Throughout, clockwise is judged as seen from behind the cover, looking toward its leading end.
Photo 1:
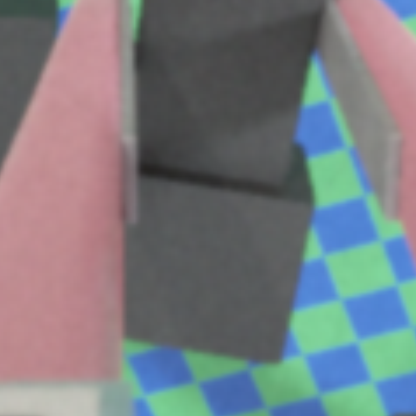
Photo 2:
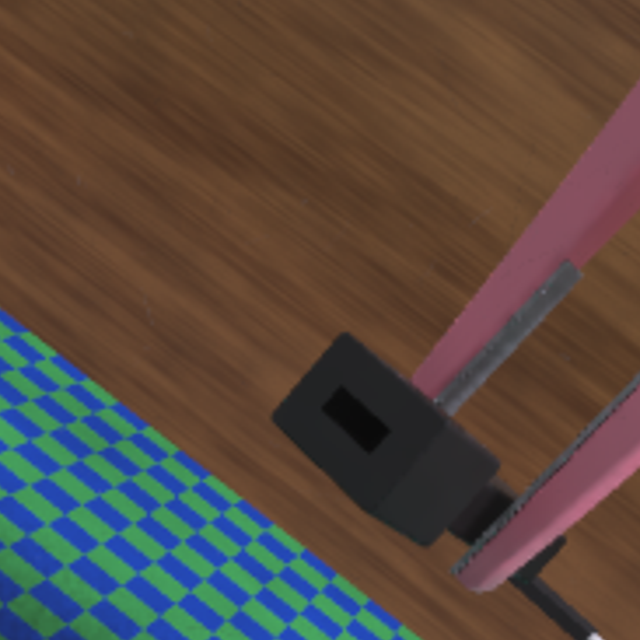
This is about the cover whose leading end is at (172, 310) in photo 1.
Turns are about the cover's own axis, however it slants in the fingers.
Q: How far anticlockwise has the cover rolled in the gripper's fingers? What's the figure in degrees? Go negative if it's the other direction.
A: -2.8

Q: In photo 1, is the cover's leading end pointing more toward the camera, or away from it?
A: away

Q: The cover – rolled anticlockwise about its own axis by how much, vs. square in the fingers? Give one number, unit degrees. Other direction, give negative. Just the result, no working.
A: -2.8
